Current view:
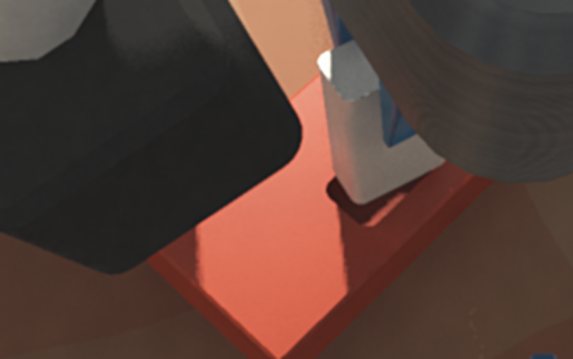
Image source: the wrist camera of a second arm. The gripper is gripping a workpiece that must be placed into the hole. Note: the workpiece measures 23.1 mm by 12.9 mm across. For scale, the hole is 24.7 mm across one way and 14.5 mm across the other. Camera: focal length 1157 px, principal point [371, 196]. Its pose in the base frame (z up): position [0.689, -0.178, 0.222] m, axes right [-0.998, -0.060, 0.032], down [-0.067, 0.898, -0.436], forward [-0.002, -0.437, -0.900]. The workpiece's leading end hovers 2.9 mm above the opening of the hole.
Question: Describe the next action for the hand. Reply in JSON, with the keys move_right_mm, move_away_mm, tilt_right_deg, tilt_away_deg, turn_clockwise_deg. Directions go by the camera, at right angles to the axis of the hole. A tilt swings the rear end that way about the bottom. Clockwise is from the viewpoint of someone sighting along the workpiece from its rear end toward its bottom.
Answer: {"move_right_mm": -1.2, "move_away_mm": -1.5, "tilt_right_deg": 5, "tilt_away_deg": -5, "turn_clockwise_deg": -17}
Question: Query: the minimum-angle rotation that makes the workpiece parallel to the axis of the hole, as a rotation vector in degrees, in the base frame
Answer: [-5, -5, 0]
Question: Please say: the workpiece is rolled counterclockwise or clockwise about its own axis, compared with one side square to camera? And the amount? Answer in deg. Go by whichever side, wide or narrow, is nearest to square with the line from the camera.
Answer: counterclockwise, 27°
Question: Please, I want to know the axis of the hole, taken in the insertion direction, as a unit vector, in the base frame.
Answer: [0.00, 0.00, -1.00]
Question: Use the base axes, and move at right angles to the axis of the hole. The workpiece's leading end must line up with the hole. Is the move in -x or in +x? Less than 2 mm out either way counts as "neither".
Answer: neither
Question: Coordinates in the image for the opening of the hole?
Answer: [382, 174]
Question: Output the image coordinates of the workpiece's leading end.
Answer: [388, 162]
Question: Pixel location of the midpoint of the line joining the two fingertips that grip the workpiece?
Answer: [392, 98]
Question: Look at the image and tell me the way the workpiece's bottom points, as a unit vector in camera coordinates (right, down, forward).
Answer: [0.04, 0.52, 0.85]
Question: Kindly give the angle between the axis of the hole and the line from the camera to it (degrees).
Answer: 27°
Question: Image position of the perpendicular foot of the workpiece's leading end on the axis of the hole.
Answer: [382, 168]
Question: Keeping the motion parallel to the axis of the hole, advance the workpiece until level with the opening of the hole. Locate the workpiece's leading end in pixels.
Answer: [388, 169]
